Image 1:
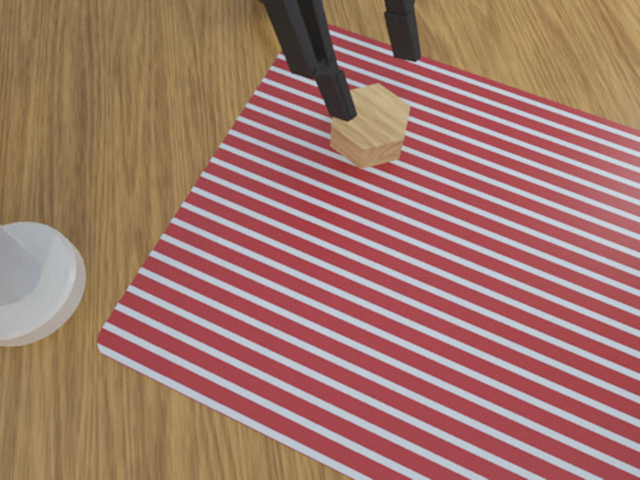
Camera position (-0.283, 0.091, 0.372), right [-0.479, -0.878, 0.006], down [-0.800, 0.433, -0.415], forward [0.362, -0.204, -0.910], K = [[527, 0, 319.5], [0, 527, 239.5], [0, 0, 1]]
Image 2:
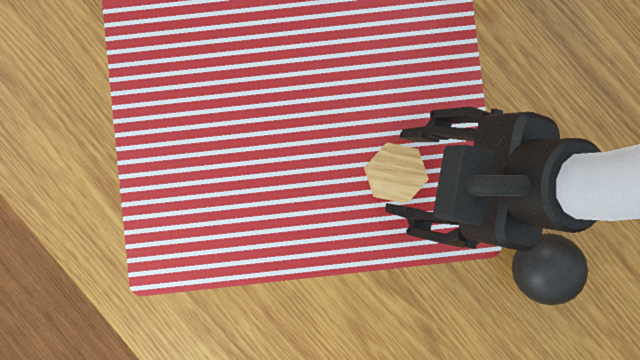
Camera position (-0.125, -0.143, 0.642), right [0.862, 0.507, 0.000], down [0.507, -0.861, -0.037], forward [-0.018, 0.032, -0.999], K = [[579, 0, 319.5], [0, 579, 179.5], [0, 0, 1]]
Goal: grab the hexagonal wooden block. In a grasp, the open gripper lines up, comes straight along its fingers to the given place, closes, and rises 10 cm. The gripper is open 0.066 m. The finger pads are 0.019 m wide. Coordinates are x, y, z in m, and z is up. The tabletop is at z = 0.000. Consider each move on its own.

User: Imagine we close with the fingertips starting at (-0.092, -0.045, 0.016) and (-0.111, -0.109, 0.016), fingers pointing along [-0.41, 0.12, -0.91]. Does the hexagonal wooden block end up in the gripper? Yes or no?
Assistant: No

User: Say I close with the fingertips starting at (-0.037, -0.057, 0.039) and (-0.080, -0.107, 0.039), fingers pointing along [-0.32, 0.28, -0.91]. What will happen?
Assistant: The fingers miss it, and close on air.
